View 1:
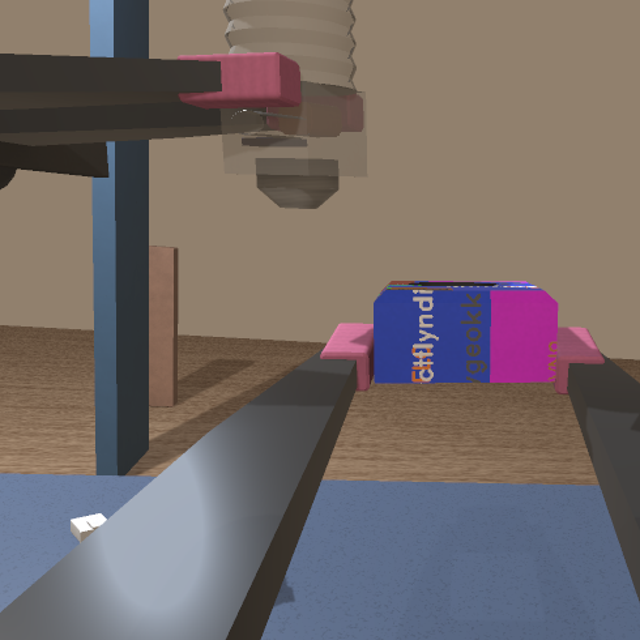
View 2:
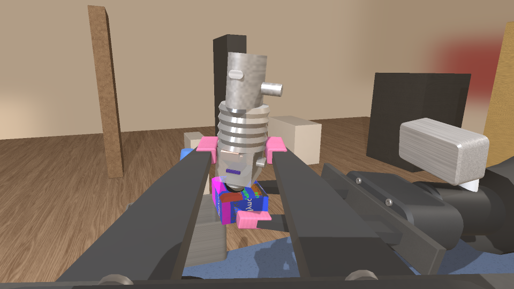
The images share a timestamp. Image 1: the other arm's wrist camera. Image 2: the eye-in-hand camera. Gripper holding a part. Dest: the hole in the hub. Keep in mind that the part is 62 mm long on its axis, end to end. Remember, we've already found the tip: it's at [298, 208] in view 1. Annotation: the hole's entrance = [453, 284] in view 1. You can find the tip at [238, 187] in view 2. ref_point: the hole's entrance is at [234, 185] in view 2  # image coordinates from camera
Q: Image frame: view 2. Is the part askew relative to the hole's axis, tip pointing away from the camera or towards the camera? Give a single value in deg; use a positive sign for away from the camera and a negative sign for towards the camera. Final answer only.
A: -1
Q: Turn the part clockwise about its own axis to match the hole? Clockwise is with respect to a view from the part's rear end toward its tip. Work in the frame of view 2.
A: no
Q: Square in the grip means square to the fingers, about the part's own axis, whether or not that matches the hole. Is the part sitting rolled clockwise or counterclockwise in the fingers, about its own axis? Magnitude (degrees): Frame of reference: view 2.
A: 17° clockwise
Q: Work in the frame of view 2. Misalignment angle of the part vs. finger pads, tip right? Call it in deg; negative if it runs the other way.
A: -4
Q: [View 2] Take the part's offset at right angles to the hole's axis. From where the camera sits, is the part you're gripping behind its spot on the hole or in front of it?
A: In front
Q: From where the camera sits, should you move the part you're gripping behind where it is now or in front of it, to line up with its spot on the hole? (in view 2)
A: Behind
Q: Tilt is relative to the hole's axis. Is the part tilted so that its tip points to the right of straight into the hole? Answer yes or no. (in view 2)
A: no
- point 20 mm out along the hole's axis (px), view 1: [454, 178]
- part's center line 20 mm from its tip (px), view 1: [294, 99]
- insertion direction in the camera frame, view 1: [-0.01, 0.99, 0.17]
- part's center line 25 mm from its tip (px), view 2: [242, 138]
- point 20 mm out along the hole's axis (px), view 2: [233, 154]
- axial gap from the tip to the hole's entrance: 14.3 mm
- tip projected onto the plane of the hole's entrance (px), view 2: [238, 213]
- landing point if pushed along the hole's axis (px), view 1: [301, 281]
